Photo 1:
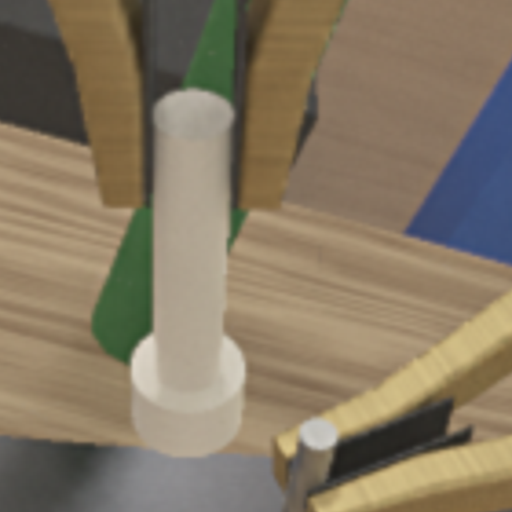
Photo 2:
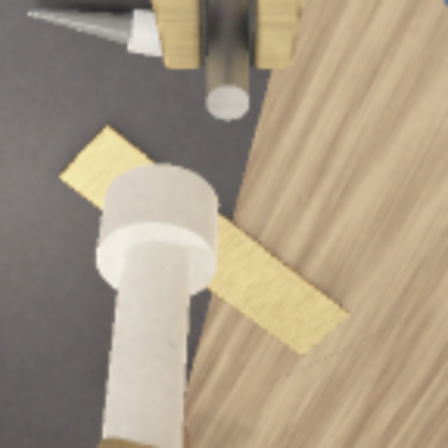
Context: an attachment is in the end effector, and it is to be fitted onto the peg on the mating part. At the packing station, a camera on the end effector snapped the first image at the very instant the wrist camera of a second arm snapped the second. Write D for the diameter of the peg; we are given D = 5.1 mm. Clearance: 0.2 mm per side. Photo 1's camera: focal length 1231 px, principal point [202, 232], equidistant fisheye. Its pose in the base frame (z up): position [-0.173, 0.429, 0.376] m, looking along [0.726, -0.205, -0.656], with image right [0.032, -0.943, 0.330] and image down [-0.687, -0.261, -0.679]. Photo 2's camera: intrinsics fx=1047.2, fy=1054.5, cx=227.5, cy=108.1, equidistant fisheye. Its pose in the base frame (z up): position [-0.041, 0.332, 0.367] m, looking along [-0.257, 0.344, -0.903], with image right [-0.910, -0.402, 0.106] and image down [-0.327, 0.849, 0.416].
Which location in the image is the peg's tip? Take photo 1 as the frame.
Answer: [318, 433]

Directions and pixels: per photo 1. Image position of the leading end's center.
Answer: [187, 415]

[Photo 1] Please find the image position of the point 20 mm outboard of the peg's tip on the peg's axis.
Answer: [343, 334]

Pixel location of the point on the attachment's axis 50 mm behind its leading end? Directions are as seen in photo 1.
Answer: [193, 119]

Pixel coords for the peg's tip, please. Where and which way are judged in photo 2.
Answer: [227, 102]

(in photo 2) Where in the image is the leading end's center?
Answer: [161, 203]

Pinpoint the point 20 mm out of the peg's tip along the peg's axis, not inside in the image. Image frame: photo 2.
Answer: [227, 222]

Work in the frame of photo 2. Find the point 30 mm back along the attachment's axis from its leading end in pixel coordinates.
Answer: [144, 404]

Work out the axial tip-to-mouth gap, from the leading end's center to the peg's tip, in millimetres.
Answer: 0.6 mm

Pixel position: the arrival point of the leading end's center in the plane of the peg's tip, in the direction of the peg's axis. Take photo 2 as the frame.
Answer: [161, 200]

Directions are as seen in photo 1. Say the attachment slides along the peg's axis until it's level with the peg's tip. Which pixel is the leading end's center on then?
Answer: [186, 417]

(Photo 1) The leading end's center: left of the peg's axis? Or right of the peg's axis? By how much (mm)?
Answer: left, 17.8 mm

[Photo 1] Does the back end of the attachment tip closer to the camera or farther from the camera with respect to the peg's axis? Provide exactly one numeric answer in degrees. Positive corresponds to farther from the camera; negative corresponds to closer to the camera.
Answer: -0.8

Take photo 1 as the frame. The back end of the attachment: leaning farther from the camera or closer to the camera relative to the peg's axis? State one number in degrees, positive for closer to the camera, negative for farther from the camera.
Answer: 0.8
